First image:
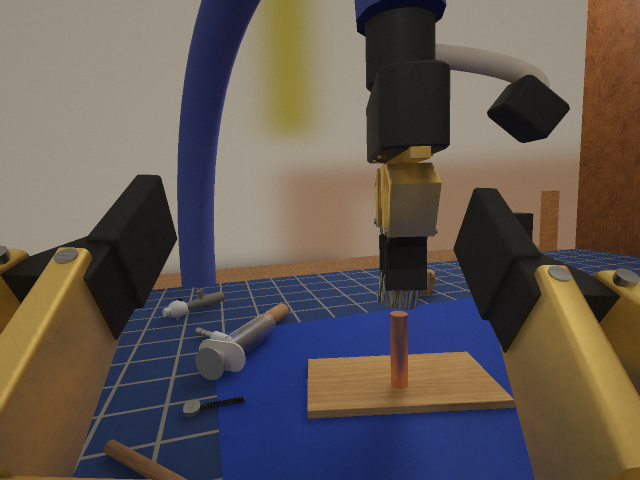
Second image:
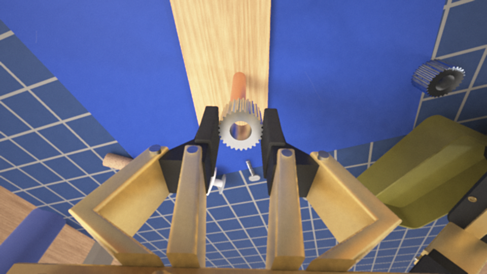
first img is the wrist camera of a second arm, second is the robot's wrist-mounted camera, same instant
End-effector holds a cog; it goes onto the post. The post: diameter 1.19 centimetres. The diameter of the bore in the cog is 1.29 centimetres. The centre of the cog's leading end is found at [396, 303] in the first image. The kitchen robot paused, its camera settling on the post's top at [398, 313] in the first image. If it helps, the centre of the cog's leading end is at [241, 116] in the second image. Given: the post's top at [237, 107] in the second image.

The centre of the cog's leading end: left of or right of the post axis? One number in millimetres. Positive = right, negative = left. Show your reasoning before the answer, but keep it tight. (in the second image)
Leading end at [241, 116], post at [237, 107]
Gap along the axis ≈ 8.5 mm
Pushed straight on, it lands at [241, 110]
Its miss has a component of 4.3 px right
Scale that way ≈ 1.42 px/mm
Offset = 4.3 / 1.42 = 3.0 mm
Answer: 3.0
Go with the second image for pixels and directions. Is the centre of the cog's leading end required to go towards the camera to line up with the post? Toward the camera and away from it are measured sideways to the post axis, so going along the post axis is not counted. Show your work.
The second image: leading end at [241, 116], post at [237, 107]
The first image: leading end at [396, 303], post at [398, 313]
Let g be the gap along the axis, d the offset away from the second image's camera, and s the offset to the right in the second image
s ≈ 3.0 mm
In the second image it looks 6.0 mm out along the axis: 0.51 g + 0.86 d - 0.02 s = 6.0
In the first image it looks 7.0 mm out along the axis: 0.95 g - 0.04 d - 0.32 s = 7.0
Solving: g = 8.5 mm, d = 2.0 mm
Answer: yes
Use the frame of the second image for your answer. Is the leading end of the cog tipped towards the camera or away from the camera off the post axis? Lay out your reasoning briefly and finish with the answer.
Leading end at [241, 116]
20 mm back along its center line: [240, 131]
If it were straight, that would be at [240, 135]
The difference has a component of 4.0 px towards the camera
At about 1.34 px/mm, that's 4.0 / 1.34 = 3.0 mm
Its rear end leans asin(3.0 / 20) = 9° that way, so its leading end points away from the camera
Answer: away
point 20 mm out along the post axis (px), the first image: [398, 285]
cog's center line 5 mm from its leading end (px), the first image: [397, 296]
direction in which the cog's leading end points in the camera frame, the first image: [-0.12, 0.99, 0.13]
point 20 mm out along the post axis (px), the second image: [236, 124]
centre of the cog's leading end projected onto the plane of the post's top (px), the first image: [396, 315]
